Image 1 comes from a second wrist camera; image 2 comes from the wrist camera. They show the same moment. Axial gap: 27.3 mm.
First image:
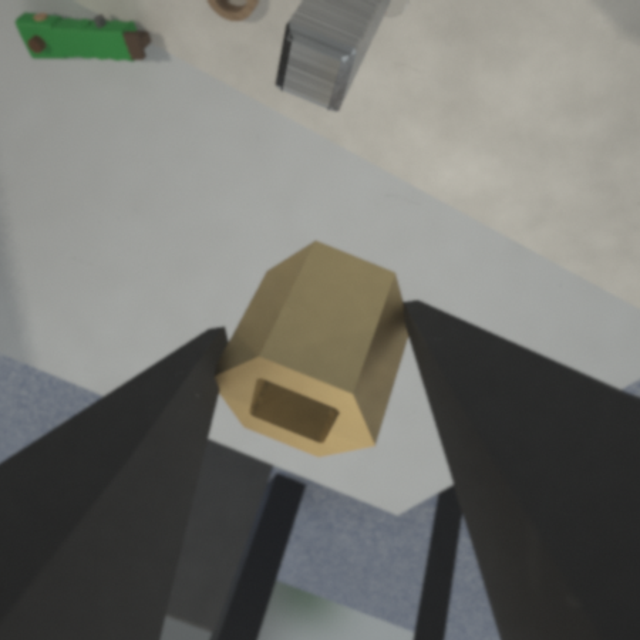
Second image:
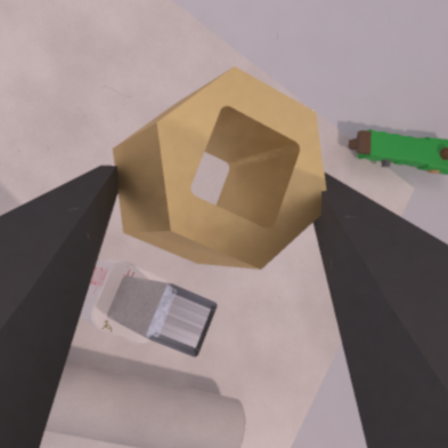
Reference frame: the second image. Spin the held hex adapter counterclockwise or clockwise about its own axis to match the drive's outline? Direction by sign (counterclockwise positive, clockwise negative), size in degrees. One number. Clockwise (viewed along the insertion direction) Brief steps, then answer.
Across its leading end, its midline runs from [160, 248] to [209, 121]
Matched to the drive, that would run from [158, 247] to [211, 122]
So it's rolled about 2° counterclockwise
Answer: -2
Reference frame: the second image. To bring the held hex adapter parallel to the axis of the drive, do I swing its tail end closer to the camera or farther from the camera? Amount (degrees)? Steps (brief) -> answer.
Leading end at [185, 183]
20 mm back along its center line: [234, 171]
If it were straight, that would be at [229, 168]
The difference has a component of 5.4 px farther from the camera
At about 6.59 px/mm, that's 5.4 / 6.59 = 0.8 mm
Its tail end leans asin(0.8 / 20) = 2° that way, so its leading end points closer to the camera
Answer: 2° closer
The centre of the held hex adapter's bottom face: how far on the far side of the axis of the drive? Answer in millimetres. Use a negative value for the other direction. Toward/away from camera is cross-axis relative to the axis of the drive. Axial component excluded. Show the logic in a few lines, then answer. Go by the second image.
The second image: leading end at [185, 183], drive at [185, 321]
The first image: leading end at [339, 298], drive at [310, 75]
Let g be the gap along the axis, d the offset away from the second image's camera, and s the offset downward in the second image
s ≈ -26.0 mm
In the second image it looks -7.7 mm out along the axis: 0.32 g + 0.9 d + 0.29 s = -7.7
In the first image it looks 28.1 mm out along the axis: 0.55 g + 0.48 d - 0.69 s = 28.1
Solving: g = 27.0 mm, d = -9.8 mm
Answer: -9.8
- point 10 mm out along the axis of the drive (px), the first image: [293, 106]
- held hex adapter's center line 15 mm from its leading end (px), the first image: [311, 365]
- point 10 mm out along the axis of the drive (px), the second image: [200, 326]
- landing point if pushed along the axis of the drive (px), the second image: [146, 196]
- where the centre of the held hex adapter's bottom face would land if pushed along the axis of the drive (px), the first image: [373, 201]
